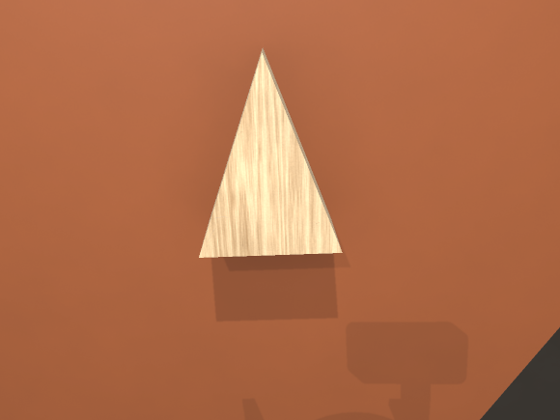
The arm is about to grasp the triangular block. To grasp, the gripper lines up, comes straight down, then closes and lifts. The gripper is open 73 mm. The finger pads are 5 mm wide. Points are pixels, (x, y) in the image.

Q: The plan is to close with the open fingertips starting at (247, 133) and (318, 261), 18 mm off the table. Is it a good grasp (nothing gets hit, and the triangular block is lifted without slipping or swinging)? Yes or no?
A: No
